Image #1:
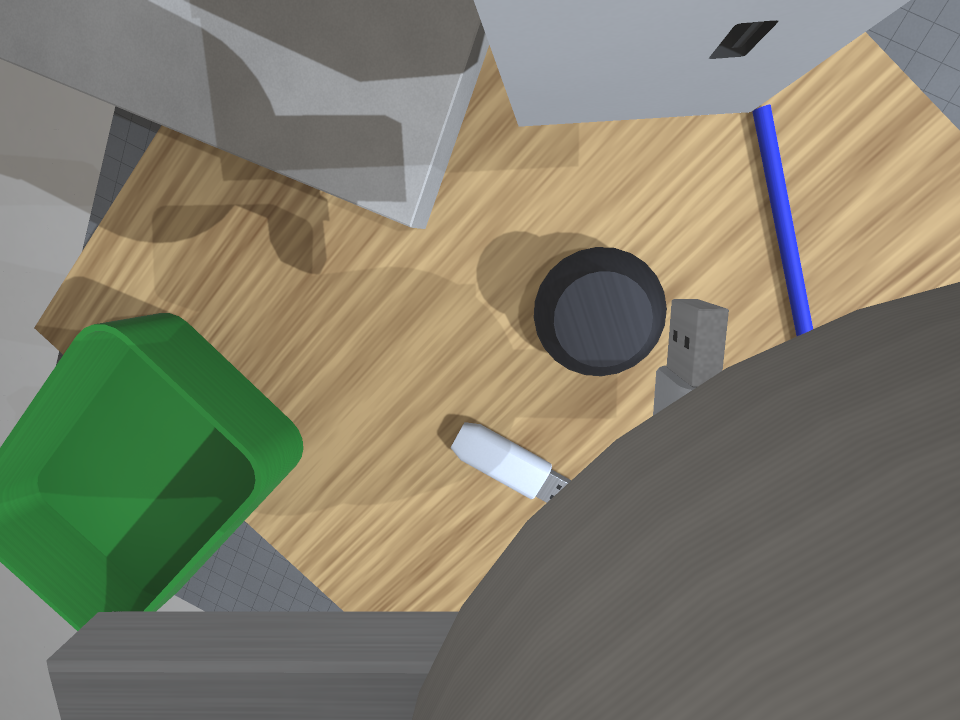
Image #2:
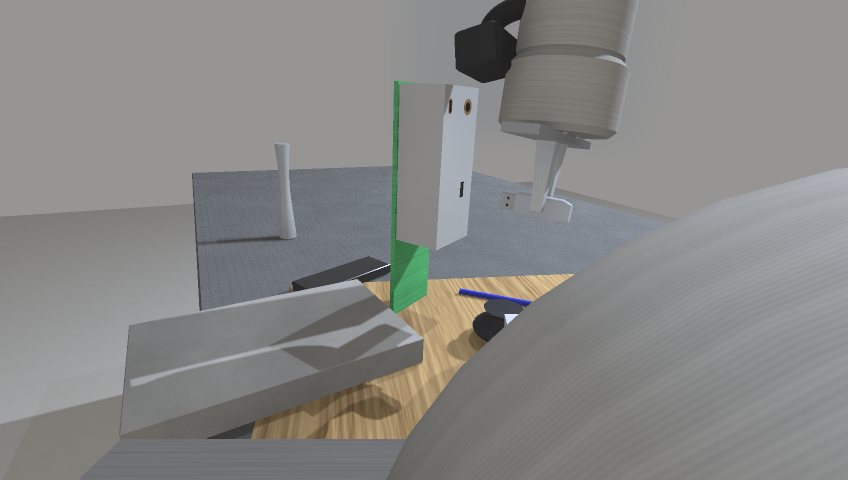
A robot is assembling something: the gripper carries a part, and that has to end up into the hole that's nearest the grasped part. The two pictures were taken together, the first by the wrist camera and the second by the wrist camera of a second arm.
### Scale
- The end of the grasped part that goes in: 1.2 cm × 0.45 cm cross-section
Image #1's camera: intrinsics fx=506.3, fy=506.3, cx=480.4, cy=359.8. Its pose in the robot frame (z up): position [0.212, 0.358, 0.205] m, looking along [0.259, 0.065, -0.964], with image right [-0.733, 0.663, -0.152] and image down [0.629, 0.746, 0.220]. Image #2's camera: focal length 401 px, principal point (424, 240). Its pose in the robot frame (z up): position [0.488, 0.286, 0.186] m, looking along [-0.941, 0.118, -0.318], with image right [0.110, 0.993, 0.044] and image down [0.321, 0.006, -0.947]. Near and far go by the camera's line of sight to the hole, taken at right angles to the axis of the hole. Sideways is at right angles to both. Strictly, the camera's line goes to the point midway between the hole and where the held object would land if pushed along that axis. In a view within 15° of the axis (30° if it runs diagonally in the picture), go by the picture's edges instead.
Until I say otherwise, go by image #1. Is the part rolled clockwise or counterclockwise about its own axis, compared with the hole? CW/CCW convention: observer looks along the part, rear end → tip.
Clockwise
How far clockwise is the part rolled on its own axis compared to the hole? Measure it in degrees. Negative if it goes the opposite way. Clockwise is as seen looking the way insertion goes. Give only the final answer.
+7
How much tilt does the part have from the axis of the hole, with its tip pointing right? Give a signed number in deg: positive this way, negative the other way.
+1
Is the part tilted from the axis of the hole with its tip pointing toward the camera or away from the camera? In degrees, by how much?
1 degree toward
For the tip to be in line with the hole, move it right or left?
Right
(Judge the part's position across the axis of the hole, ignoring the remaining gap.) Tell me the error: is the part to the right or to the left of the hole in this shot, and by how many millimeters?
To the left, 3.1 millimeters
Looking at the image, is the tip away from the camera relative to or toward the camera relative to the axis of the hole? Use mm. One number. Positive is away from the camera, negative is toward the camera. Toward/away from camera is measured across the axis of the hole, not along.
+1.3
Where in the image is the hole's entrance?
(740, 41)
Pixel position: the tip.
(698, 303)
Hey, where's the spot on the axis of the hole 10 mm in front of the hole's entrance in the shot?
(734, 120)
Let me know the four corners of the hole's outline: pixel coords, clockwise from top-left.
(735, 23), (780, 19), (744, 56), (707, 59)
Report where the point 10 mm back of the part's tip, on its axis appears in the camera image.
(692, 365)
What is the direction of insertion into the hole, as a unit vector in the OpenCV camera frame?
[-0.03, -0.98, -0.22]
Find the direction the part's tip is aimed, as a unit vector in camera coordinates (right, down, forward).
[-0.01, -0.97, -0.24]
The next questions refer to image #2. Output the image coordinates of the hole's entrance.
(461, 189)
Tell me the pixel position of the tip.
(501, 199)
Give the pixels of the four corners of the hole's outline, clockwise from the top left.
(460, 182), (463, 181), (462, 196), (459, 197)
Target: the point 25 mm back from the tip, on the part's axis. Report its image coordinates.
(533, 206)
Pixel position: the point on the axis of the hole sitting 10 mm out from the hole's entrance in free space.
(472, 191)
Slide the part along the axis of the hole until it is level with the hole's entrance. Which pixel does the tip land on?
(459, 192)
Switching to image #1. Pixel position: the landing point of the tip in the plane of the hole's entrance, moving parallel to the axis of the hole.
(715, 48)
